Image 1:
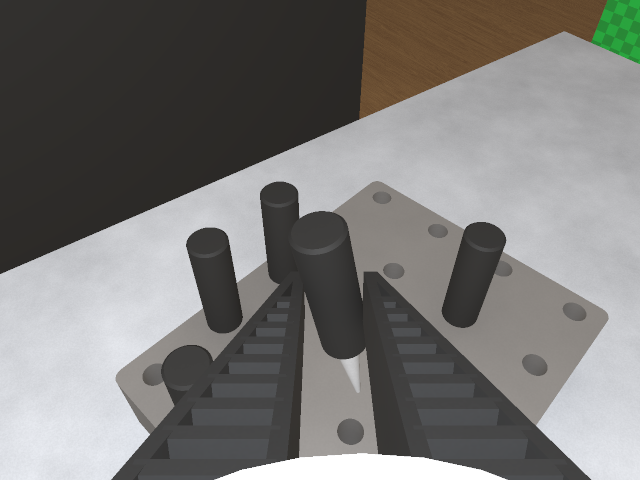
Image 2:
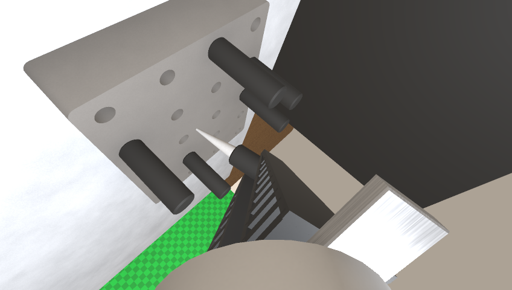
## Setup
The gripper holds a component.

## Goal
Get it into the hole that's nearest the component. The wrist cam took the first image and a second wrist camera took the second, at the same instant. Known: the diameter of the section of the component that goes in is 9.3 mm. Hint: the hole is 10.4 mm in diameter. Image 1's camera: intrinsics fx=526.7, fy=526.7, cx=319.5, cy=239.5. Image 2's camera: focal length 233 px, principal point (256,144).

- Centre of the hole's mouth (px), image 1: (350,431)
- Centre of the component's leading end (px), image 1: (358,390)
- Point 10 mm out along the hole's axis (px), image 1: (351,420)
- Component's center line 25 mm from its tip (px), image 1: (349,355)
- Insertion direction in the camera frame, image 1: [0.00, 0.68, 0.73]
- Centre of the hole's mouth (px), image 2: (177,114)
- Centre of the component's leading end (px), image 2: (196,129)
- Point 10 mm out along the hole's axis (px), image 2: (186,123)
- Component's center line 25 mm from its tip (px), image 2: (223,146)
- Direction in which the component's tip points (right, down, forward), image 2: [-0.83, -0.51, 0.23]
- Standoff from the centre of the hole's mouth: 13.5 mm
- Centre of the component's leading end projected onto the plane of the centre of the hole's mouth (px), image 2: (184,117)
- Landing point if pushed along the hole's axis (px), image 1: (356,406)
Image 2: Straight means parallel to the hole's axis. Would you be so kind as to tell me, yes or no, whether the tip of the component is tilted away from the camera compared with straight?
Yes
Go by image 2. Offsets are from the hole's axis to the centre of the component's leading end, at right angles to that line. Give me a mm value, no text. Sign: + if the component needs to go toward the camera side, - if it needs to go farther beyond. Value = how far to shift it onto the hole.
10.2
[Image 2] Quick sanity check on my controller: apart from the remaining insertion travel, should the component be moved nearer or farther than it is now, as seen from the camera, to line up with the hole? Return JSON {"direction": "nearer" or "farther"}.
{"direction": "nearer"}
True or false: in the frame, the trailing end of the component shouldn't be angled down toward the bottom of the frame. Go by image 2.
False
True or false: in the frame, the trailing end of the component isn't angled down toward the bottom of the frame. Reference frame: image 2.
True
